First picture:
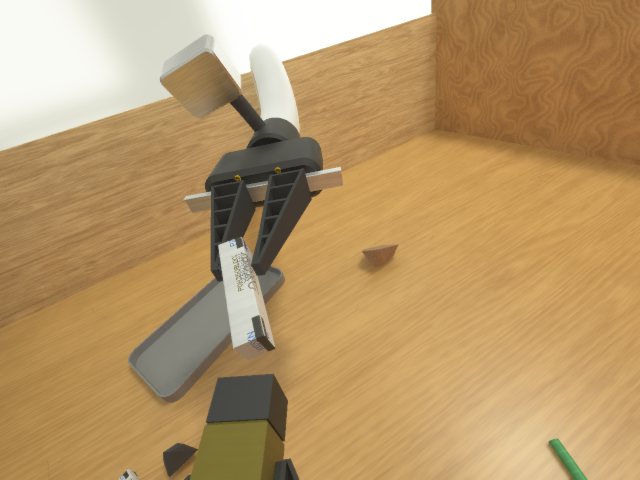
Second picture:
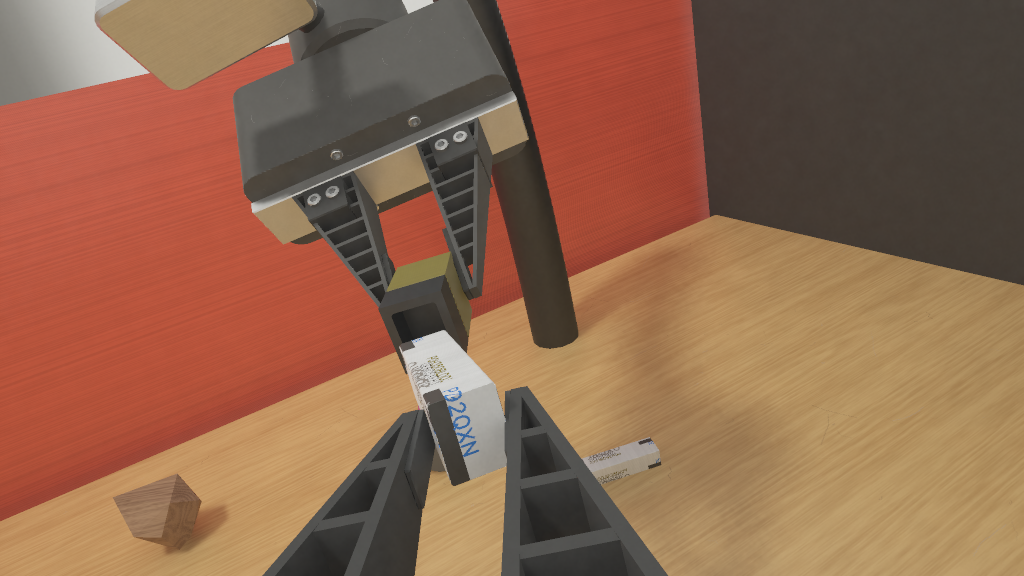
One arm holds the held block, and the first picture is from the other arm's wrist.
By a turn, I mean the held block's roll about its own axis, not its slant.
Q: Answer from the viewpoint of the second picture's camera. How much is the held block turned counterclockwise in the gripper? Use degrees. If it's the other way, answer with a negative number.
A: 1.8

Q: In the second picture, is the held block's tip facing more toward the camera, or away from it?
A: away

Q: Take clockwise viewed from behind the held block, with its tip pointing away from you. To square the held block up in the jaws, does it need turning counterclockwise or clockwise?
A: clockwise

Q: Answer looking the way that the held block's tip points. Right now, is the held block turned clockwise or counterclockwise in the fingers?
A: counterclockwise
